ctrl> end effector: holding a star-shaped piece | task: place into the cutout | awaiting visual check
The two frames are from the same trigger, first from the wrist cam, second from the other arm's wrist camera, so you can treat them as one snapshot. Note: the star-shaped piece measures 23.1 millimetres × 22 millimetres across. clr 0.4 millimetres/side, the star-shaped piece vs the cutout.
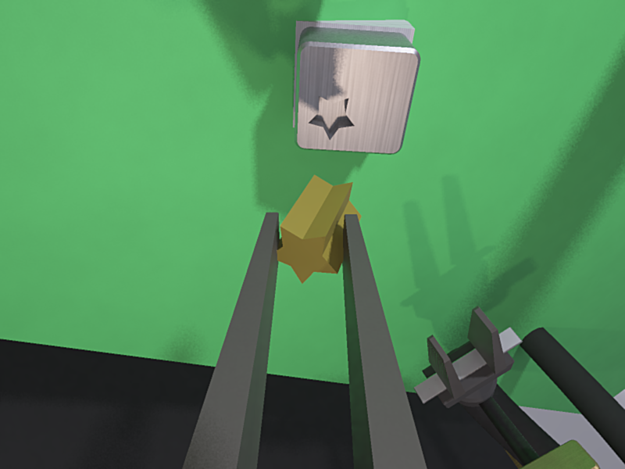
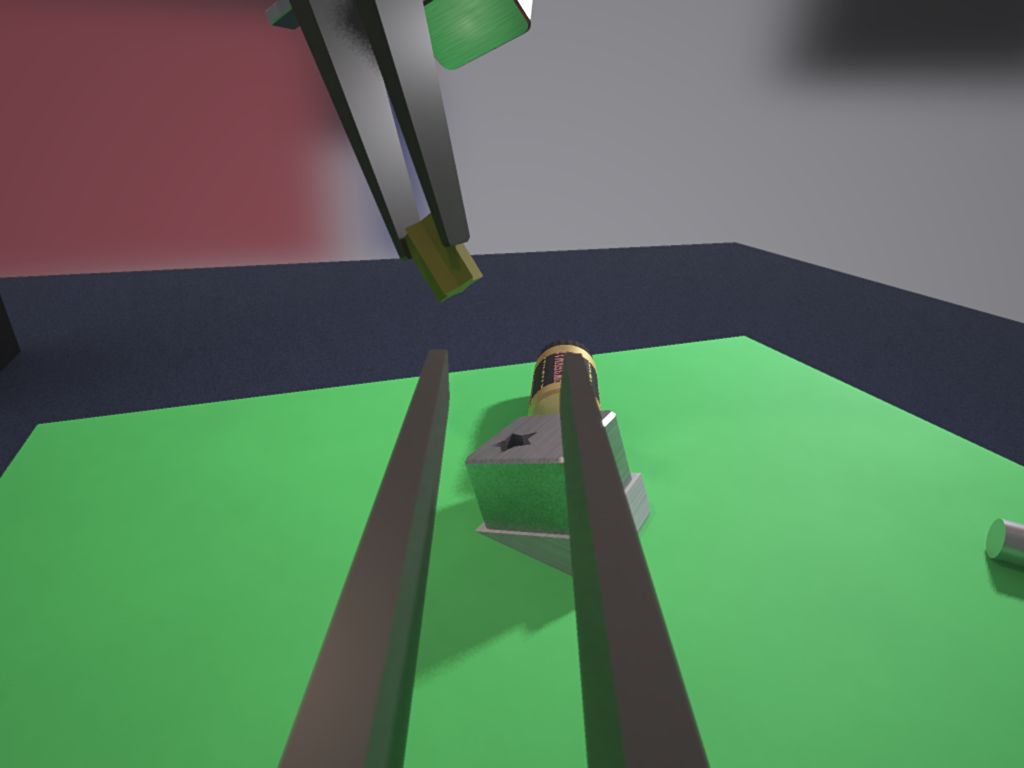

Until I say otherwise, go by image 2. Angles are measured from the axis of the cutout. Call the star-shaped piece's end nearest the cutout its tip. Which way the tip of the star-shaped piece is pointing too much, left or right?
It points too much to the right.

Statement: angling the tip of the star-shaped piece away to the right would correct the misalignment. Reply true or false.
false

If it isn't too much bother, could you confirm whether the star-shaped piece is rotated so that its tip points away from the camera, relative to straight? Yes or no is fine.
No

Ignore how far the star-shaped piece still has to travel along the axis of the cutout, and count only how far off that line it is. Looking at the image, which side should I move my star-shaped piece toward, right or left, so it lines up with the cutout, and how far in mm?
Right, 3.0 mm

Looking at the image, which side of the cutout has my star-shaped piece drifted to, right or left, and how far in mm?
Left, 3.0 mm

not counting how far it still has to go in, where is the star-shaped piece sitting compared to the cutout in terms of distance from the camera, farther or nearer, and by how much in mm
nearer, 0.8 mm
